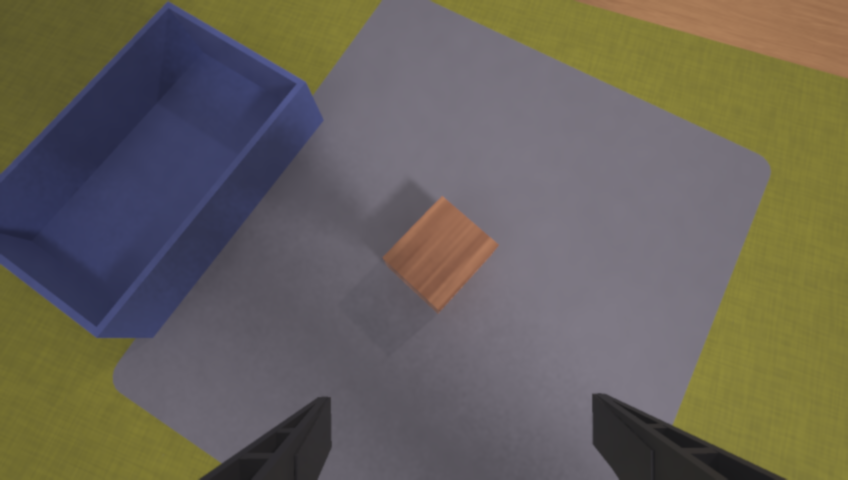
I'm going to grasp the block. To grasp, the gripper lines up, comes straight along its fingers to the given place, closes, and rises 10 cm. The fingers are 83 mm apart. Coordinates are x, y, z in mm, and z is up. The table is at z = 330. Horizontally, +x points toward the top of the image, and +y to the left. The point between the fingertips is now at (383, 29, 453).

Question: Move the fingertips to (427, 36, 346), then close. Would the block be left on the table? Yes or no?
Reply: Yes

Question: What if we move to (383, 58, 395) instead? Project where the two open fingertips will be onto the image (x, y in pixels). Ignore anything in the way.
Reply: (297, 395) and (476, 393)

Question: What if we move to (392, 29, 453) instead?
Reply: (333, 389) and (589, 386)

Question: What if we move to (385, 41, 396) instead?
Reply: (335, 391) and (515, 389)

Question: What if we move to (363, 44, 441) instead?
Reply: (291, 477) and (537, 474)
